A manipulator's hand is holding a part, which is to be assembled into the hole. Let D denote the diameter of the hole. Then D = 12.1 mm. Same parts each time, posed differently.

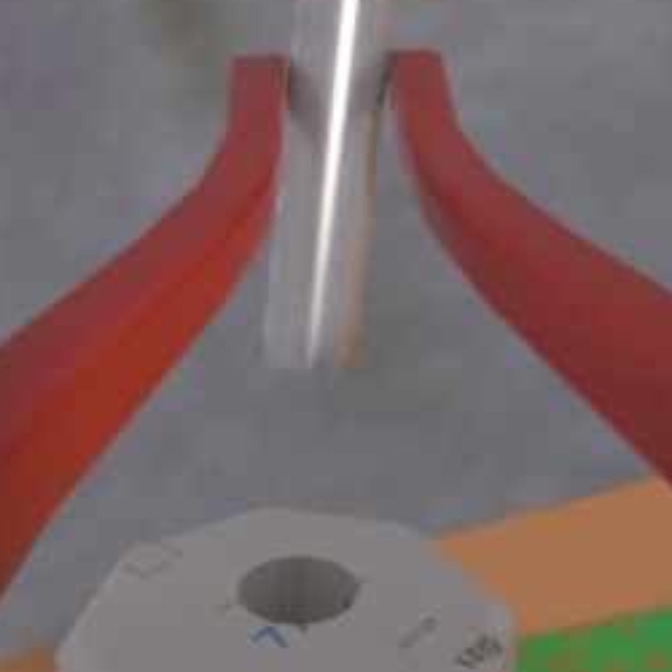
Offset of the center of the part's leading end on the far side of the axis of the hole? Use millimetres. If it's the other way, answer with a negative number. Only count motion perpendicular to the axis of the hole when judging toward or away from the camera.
3
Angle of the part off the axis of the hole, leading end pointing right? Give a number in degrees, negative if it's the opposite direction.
-8
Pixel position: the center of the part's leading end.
x=306, y=359
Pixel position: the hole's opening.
x=298, y=589
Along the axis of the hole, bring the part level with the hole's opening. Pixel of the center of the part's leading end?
x=313, y=574
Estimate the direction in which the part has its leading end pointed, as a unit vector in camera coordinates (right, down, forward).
[-0.10, 0.99, 0.08]

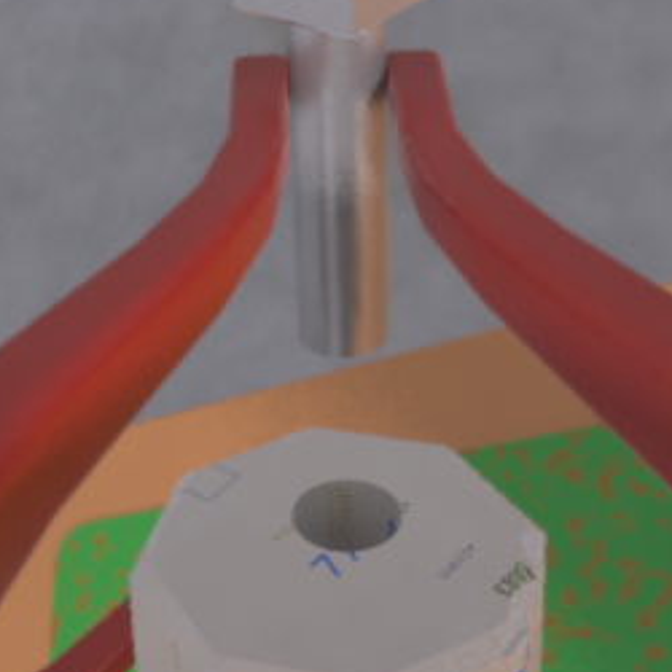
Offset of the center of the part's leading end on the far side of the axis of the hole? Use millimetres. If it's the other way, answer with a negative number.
0
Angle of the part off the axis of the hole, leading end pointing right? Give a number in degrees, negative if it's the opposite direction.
0
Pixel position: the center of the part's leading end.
x=342, y=331
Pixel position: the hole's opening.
x=347, y=514
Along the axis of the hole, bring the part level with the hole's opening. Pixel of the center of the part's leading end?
x=347, y=514
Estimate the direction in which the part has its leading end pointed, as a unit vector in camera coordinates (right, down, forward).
[0.04, 0.92, 0.38]

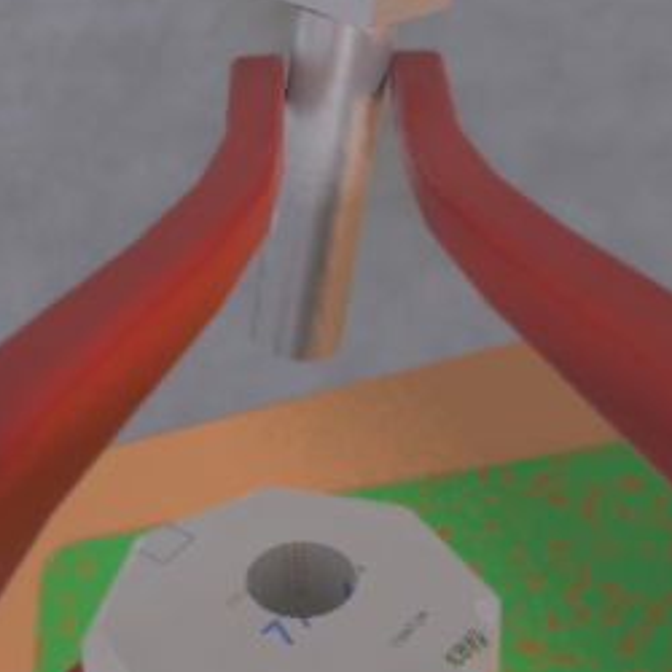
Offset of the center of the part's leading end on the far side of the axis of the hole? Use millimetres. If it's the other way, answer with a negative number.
2
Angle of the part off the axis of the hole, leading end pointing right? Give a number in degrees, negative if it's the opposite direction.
-10
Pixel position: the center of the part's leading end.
x=294, y=336
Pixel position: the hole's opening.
x=301, y=578
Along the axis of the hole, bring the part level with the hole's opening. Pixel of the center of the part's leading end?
x=303, y=568
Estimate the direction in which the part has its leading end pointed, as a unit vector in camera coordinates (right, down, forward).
[-0.13, 0.94, 0.33]

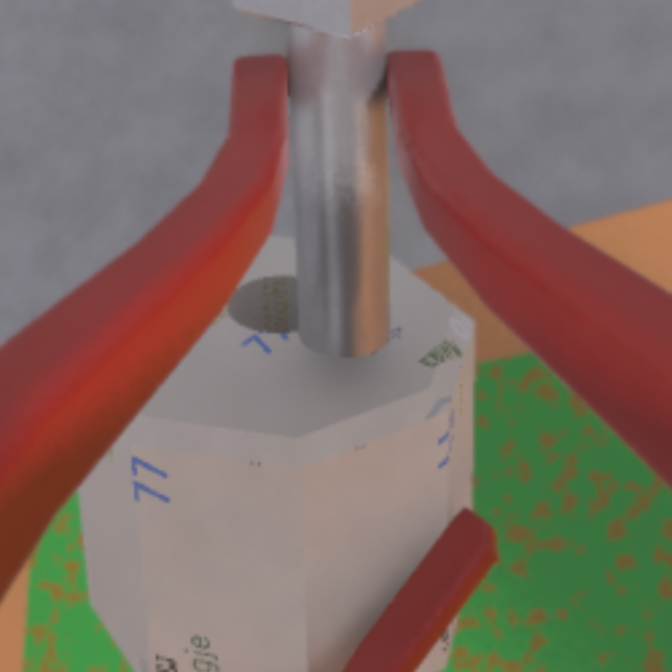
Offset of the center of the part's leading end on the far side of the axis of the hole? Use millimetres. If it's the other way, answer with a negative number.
-12
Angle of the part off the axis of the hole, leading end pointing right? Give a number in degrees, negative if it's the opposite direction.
0
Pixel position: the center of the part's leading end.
x=344, y=332
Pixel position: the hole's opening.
x=280, y=303
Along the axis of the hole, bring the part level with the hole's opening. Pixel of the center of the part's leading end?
x=345, y=362
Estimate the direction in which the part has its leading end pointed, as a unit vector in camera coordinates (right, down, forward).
[0.05, 0.92, 0.38]

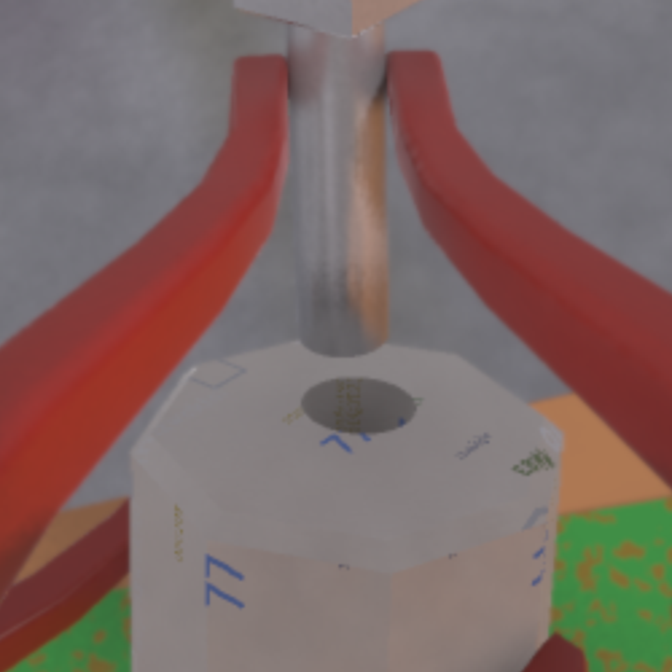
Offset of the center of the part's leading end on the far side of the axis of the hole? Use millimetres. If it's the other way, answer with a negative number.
0
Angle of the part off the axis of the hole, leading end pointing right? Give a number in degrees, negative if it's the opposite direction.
3
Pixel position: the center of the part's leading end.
x=342, y=331
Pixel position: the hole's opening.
x=358, y=404
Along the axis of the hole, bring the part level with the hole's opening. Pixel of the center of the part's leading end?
x=340, y=404
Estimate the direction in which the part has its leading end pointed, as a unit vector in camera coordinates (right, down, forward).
[0.04, 0.92, 0.38]

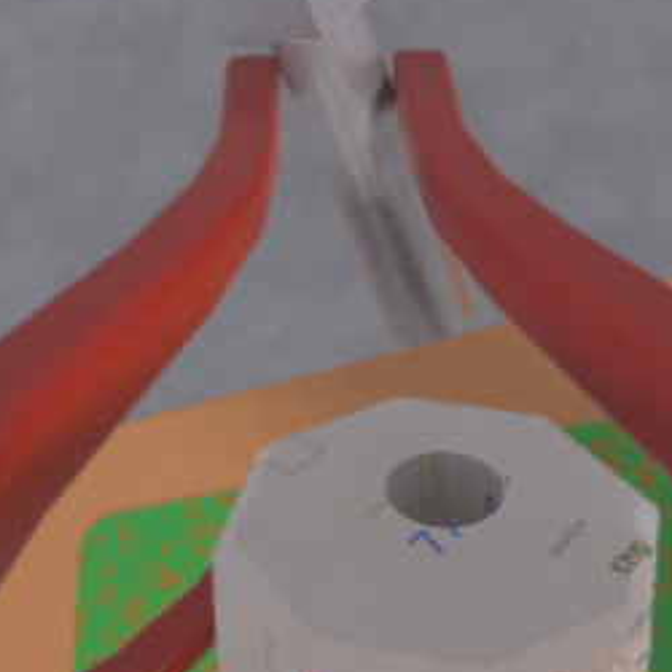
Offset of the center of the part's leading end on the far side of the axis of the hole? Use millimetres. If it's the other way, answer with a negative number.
9
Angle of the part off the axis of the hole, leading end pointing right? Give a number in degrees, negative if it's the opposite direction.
18
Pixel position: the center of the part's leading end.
x=429, y=316
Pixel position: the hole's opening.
x=444, y=488
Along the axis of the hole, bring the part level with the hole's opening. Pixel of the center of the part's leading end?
x=429, y=434
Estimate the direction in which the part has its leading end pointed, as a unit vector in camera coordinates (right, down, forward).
[0.36, 0.86, 0.36]

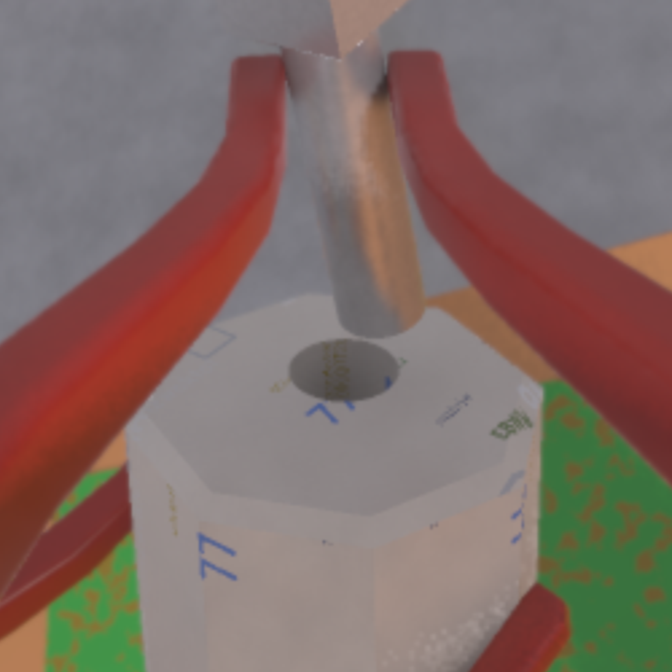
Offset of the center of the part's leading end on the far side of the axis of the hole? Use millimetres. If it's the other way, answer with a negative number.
-2
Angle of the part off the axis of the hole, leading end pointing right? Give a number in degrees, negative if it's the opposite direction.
8
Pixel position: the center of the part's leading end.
x=381, y=308
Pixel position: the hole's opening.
x=343, y=369
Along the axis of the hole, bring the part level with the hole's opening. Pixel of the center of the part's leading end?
x=382, y=377
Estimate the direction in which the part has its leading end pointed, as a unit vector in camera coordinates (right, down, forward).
[0.19, 0.84, 0.50]

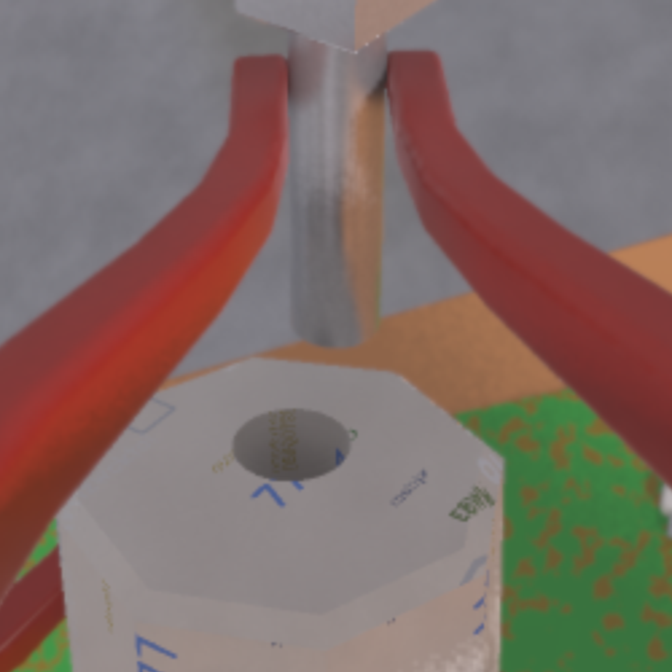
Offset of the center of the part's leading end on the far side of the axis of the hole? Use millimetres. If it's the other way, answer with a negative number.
10
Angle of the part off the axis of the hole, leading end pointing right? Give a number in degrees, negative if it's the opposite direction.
-1
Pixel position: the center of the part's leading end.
x=334, y=319
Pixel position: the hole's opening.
x=291, y=443
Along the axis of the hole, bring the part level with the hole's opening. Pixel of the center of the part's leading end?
x=336, y=387
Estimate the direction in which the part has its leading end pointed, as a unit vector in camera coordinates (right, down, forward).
[0.02, 0.88, 0.47]
